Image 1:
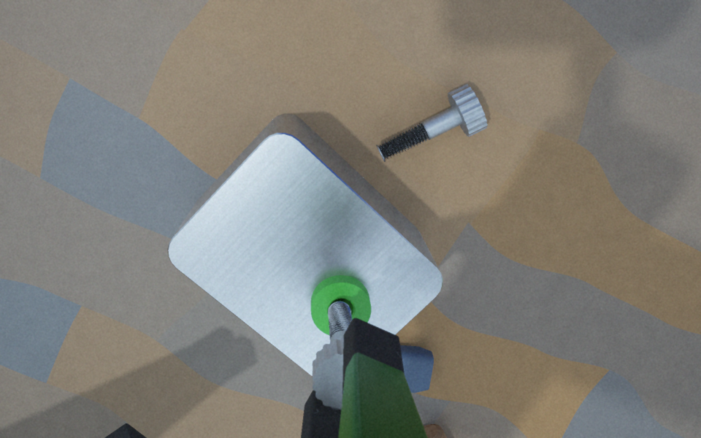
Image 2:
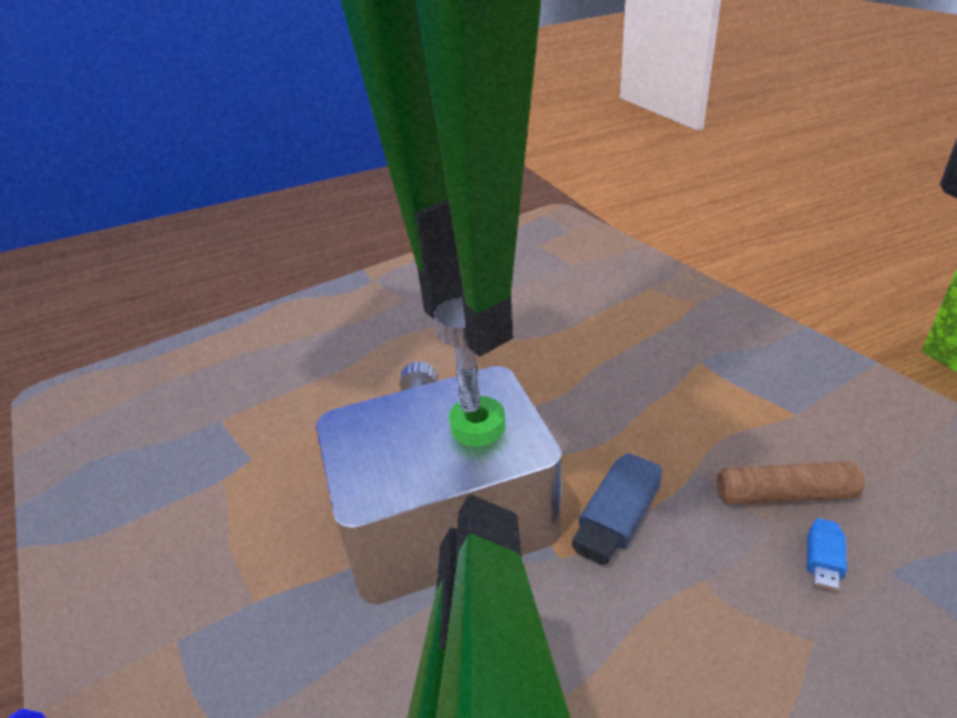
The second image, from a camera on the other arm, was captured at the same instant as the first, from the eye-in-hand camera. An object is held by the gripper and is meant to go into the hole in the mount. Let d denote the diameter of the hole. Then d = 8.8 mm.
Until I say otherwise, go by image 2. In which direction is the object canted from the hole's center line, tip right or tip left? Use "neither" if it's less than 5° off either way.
neither

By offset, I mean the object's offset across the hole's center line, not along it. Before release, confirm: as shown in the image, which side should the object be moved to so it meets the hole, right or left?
Right
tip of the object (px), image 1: (339, 311)
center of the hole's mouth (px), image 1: (341, 310)
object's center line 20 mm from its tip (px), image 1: (342, 341)
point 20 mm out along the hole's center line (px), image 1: (344, 338)
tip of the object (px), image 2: (470, 405)
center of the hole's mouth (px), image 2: (476, 414)
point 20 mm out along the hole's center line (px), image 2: (472, 373)
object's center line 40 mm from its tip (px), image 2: (462, 316)
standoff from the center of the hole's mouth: 4 mm
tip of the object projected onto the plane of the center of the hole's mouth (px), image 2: (471, 414)
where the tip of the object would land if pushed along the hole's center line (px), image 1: (338, 305)

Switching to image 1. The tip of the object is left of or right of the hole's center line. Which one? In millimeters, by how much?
left, 1 mm
